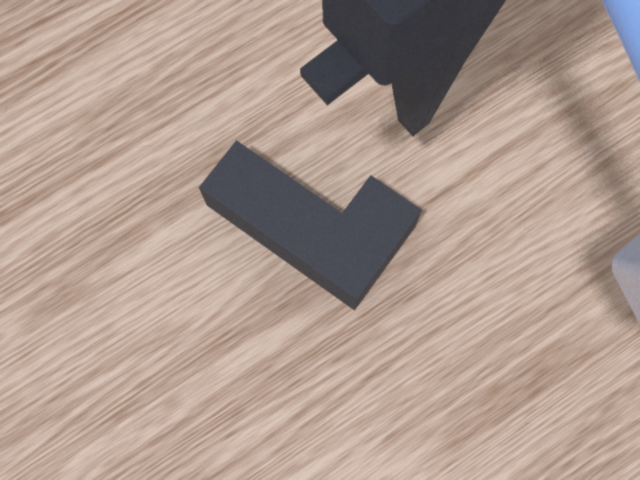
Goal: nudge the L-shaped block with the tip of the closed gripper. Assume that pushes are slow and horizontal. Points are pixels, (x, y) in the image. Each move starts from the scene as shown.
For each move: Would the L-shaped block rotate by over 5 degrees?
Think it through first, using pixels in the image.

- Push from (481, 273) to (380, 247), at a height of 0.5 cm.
Center of mass: (313, 224)
Looking along the push, its line passes 0.1 cm right of the center of mass.
That leaves almost no lever to turn it.
Answer: No

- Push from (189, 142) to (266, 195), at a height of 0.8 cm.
Center of mass: (313, 224)
The line of the push goes through the center of mass.
That leaves almost no lever to turn it.
Answer: No

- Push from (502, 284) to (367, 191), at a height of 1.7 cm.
Center of mass: (313, 224)
Looking along the push, its line passes 2.7 cm right of the center of mass.
Pushing on the right turns it counterclockwise.
Answer: Yes
